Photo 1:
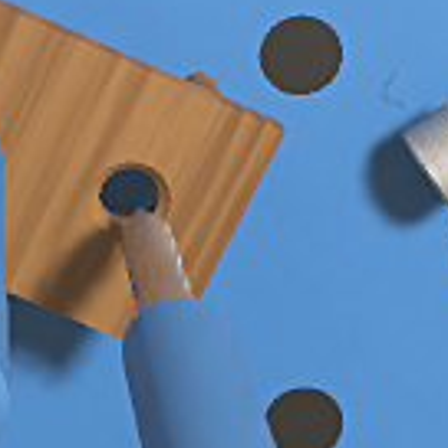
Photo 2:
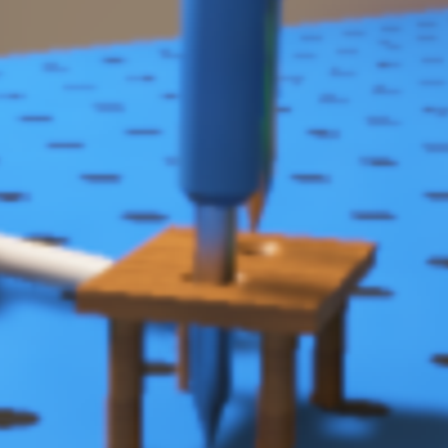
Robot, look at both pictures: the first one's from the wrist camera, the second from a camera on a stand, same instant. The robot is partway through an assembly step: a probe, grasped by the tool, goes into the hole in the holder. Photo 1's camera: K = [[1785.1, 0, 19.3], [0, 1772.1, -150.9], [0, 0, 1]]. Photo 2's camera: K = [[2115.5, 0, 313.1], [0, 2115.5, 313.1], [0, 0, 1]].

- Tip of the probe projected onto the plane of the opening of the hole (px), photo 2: (253, 247)
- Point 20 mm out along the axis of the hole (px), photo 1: (145, 270)
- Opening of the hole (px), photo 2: (251, 248)
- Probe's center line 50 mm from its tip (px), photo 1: (200, 423)
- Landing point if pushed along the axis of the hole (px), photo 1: (136, 203)
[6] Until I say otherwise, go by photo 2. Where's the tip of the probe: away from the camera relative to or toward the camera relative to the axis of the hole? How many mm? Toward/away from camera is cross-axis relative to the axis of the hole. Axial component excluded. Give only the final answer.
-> Away, 0.8 mm
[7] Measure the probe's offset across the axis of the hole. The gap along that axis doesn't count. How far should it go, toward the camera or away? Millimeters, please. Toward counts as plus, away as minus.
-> +0.8 mm
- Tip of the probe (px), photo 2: (253, 231)
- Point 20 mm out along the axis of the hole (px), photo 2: (257, 109)
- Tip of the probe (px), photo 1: (138, 211)
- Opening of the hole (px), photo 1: (130, 200)
